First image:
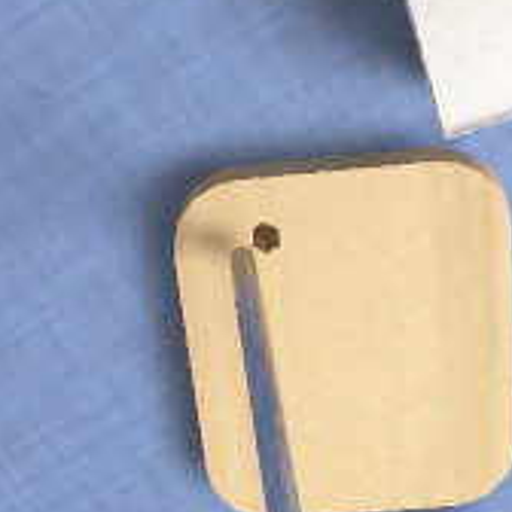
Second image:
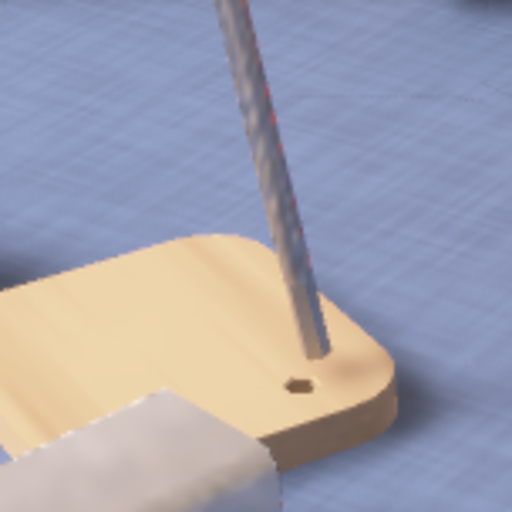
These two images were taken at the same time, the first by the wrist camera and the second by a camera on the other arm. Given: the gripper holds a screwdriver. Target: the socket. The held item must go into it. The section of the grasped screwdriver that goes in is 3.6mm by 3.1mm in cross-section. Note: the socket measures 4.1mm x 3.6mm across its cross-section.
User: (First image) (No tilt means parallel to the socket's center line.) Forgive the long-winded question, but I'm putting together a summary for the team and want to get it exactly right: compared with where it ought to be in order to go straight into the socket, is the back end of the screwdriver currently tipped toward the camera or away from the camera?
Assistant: Away
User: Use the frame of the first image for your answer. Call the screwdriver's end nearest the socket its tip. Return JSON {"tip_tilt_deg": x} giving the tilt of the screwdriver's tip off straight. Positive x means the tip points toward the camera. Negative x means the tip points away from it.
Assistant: {"tip_tilt_deg": 3}
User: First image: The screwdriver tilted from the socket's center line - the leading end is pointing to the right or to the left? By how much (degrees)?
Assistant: Left, 6 degrees
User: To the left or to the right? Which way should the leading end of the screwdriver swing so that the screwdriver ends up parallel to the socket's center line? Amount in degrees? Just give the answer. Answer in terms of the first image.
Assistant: Right, 6 degrees
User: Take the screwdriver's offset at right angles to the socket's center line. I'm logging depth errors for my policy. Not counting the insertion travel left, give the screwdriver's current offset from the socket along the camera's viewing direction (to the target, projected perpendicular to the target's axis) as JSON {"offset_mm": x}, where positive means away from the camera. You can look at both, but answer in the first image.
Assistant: {"offset_mm": 2}
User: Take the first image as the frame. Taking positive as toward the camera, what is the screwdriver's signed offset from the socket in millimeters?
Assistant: -2 mm
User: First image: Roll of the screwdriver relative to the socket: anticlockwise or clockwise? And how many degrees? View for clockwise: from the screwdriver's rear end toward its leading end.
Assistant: Clockwise, 5 degrees
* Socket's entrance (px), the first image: (264, 238)
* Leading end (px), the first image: (241, 257)
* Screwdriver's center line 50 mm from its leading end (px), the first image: (275, 459)
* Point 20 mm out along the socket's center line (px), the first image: (260, 299)
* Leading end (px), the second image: (317, 354)
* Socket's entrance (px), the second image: (301, 384)
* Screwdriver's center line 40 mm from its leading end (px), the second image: (238, 33)
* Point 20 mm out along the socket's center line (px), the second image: (284, 230)
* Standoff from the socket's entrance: 2 mm
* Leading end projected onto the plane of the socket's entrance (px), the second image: (319, 372)
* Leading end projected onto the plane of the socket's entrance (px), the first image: (242, 250)
